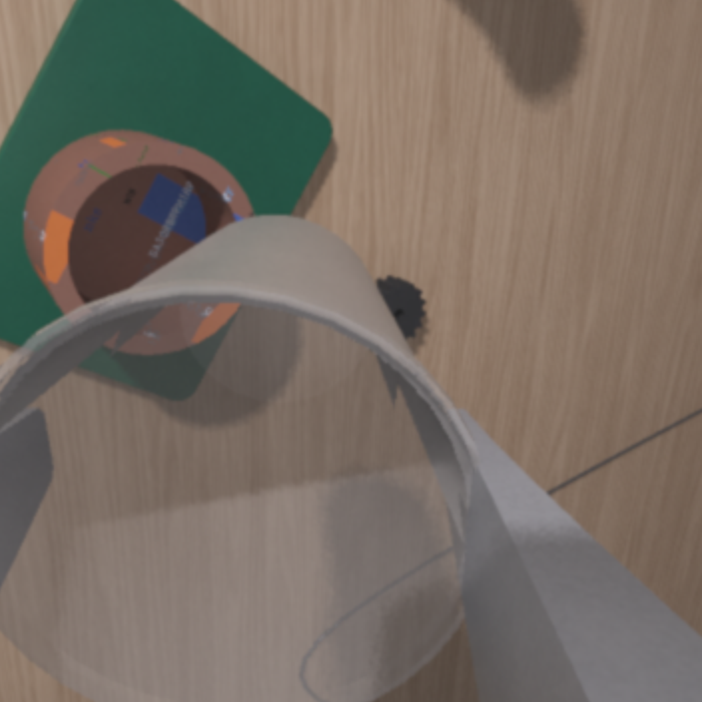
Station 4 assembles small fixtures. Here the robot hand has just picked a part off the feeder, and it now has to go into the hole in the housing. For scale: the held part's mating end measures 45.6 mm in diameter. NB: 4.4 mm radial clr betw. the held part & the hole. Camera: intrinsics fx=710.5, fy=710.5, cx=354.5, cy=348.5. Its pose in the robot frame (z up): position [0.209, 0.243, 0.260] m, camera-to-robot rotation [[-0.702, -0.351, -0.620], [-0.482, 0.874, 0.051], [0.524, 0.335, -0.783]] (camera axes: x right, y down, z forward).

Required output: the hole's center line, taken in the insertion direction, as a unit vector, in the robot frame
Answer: [0.00, 0.00, -1.00]

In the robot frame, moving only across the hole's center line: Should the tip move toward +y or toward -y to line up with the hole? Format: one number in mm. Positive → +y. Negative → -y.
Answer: +4.8

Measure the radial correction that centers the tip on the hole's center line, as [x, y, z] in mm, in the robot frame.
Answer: [0.5, 4.8, 0.0]

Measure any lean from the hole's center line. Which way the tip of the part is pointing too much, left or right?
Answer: It points too much to the right.

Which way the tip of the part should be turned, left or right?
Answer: It should be turned to the left.

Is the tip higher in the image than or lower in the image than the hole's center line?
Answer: Higher

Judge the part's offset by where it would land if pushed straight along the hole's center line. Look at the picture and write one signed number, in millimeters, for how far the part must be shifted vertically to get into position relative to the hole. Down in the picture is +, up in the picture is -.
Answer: +3.7 mm

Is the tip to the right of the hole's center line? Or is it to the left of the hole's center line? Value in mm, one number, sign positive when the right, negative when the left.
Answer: +3.1
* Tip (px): [277, 314]
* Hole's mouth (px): [159, 253]
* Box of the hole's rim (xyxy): [67, 165, 239, 335]
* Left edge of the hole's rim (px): [68, 266]
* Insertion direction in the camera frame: [-0.52, -0.33, 0.78]
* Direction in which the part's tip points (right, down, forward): [-0.02, -0.39, 0.92]
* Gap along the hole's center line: 78.0 mm
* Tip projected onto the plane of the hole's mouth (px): [168, 240]
